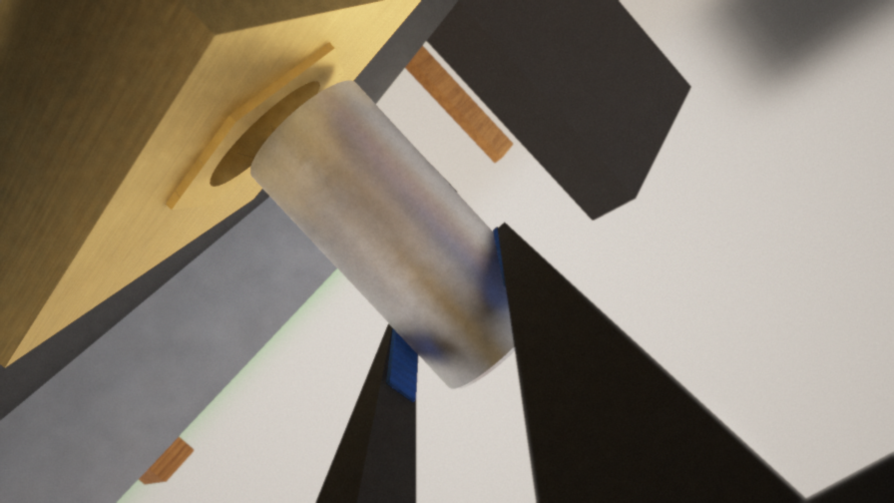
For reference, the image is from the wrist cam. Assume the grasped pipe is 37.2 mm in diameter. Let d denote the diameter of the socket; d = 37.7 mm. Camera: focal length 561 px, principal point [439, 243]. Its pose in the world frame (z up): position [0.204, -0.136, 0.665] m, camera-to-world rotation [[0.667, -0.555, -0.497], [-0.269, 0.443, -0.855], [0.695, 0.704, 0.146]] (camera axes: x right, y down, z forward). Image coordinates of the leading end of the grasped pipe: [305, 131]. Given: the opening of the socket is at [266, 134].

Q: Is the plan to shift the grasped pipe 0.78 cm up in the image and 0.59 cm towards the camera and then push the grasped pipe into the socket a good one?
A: Not yet. That move goes the wrong way. Swing the grasped pipe's tail end 2.2° up in the image and 6.9° away from the camera, pivoting on its tip. Shift the grasped pipe 0.78 cm down in the image and 0.59 cm towards the camera. Then guide it straight in.
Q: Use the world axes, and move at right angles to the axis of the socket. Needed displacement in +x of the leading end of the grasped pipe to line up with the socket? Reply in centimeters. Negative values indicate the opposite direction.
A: -0.33
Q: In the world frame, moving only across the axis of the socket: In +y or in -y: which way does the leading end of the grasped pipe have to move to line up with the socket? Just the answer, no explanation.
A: +y
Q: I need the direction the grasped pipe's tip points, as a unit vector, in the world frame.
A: [-0.03, -0.12, -0.99]
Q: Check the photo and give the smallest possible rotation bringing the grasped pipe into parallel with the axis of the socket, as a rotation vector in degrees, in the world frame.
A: [7, -2, 0]
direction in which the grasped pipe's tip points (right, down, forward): [-0.68, -0.73, -0.02]
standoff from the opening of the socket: 0.51 cm
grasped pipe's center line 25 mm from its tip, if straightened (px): [372, 198]
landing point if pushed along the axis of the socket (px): [291, 117]
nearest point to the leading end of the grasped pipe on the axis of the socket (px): [281, 149]
